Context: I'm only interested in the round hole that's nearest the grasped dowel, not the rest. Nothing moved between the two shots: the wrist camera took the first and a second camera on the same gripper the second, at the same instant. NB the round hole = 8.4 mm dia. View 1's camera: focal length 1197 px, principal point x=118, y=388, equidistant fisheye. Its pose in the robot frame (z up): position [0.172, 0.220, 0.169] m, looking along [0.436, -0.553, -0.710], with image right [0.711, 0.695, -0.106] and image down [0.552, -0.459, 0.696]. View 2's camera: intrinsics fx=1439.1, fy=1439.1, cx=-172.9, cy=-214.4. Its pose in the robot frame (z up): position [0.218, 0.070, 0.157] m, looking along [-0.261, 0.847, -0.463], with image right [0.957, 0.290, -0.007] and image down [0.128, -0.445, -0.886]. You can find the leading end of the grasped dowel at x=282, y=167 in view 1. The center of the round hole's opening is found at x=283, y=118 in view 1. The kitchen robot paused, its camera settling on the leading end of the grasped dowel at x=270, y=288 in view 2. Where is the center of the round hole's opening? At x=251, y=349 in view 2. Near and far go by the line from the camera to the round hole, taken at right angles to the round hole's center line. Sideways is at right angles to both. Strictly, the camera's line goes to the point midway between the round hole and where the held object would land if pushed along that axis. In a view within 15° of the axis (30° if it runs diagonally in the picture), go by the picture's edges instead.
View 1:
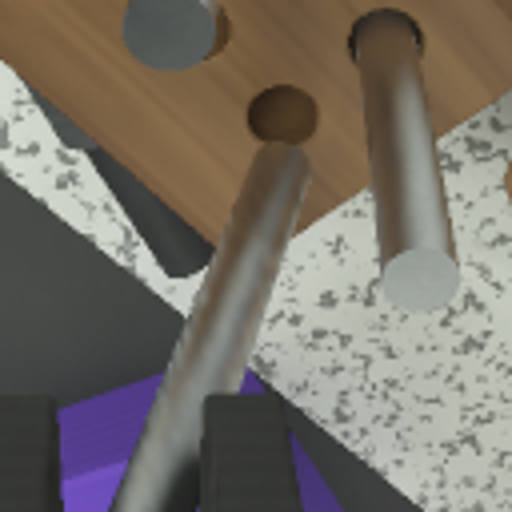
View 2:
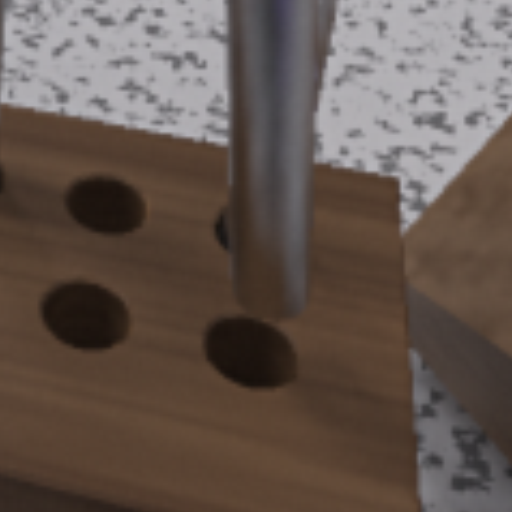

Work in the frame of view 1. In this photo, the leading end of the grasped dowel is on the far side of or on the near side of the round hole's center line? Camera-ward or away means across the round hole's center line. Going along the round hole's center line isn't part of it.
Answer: Far side

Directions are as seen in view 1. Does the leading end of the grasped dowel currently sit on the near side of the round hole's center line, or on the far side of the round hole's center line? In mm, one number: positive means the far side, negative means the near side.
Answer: 1

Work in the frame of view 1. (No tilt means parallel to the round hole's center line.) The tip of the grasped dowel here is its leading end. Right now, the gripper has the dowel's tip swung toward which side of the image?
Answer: Right

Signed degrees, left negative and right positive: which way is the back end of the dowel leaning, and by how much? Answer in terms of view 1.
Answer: -12°

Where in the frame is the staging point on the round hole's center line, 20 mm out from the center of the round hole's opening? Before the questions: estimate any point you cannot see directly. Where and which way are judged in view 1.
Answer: x=283, y=219

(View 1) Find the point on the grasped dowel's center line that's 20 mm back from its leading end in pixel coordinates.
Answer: x=240, y=280

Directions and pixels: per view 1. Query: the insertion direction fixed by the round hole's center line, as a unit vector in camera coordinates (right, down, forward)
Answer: [0.11, -0.70, 0.71]

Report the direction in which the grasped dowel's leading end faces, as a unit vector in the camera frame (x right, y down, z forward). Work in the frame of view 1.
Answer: [0.31, -0.69, 0.65]

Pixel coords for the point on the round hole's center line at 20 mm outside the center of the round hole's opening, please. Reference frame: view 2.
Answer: x=281, y=187

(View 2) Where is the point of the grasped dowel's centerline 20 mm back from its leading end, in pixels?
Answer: x=271, y=140

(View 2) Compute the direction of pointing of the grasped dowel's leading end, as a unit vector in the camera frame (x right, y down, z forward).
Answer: [0.17, 0.81, 0.57]

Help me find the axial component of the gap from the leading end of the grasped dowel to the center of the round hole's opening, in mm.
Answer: 9

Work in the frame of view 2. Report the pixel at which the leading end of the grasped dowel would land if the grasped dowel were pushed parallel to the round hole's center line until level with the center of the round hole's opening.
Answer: x=257, y=357

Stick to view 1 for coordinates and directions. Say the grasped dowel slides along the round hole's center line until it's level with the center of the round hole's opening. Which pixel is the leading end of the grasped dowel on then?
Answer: x=281, y=125

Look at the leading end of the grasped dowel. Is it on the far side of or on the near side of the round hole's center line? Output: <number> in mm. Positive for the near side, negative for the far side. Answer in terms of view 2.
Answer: 1

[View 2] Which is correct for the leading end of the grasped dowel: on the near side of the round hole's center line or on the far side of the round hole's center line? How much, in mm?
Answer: 1 mm to the near side
